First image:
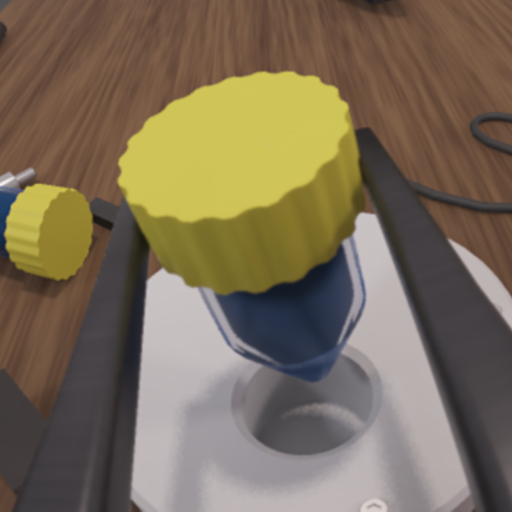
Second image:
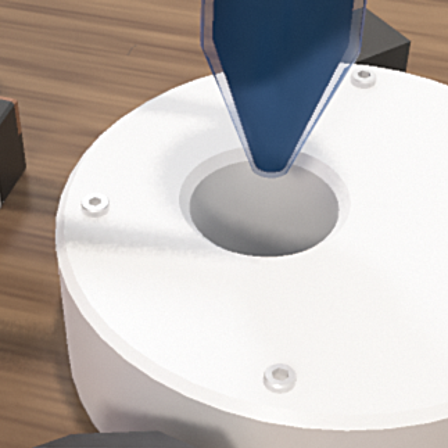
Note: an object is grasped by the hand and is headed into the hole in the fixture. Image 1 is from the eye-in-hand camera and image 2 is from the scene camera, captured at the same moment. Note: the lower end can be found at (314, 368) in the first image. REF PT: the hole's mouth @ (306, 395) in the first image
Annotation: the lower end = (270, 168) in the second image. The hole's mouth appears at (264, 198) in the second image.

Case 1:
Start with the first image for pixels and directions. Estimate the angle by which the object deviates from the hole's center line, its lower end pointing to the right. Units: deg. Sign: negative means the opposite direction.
+7

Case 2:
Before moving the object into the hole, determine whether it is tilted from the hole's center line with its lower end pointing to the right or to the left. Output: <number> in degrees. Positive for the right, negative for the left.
+7

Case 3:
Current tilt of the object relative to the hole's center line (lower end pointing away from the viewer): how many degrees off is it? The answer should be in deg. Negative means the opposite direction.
+1

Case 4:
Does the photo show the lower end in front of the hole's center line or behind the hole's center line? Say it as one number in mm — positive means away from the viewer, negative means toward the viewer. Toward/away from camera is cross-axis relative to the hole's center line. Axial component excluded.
+1.0

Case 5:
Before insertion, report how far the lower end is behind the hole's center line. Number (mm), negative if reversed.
+1.0
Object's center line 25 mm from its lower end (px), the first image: (290, 302)
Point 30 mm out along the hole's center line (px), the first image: (296, 318)
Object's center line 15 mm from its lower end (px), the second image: (275, 94)
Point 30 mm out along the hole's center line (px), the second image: (273, 64)
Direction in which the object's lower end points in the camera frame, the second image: [-0.01, 0.73, 0.68]
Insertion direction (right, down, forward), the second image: [0.02, 0.65, 0.76]
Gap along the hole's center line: 9.4 mm
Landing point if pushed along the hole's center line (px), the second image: (267, 207)
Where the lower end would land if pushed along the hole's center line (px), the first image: (316, 389)

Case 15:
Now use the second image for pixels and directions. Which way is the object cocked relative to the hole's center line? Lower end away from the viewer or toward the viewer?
Toward

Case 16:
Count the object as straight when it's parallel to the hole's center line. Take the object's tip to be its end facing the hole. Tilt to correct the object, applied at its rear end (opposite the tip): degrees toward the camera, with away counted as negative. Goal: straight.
7°
